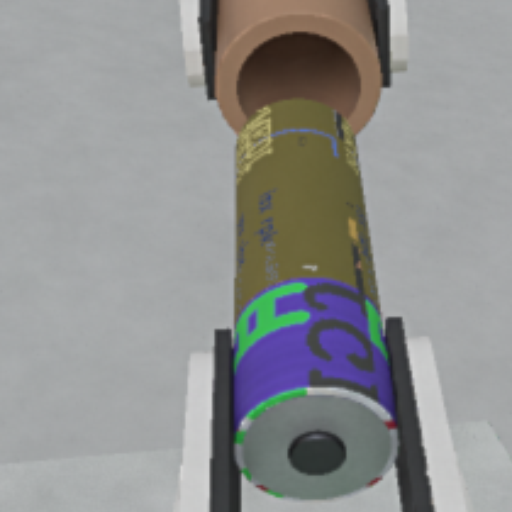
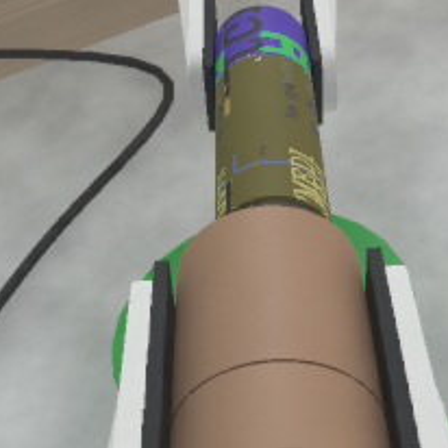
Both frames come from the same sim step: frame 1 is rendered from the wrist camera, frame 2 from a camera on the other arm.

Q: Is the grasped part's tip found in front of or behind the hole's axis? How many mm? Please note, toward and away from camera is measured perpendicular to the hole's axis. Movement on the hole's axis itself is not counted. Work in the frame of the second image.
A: behind, 5 mm
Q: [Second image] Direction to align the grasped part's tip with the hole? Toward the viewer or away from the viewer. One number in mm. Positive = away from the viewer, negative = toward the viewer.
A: -5
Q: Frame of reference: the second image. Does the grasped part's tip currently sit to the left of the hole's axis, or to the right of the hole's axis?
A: right
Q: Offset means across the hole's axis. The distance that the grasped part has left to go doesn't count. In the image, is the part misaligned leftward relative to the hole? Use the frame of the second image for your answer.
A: No
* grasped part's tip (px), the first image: (296, 150)
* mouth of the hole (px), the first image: (298, 88)
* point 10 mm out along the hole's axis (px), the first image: (301, 117)
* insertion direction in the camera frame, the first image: [-0.03, -0.60, 0.80]
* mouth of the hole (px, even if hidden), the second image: (269, 276)
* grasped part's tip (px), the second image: (274, 243)
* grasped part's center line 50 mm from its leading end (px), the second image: (264, 92)
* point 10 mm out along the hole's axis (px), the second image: (266, 237)
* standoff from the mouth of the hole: 14 mm
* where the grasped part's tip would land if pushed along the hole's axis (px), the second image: (277, 296)
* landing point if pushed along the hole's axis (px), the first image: (293, 110)
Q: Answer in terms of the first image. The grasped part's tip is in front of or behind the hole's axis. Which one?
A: behind
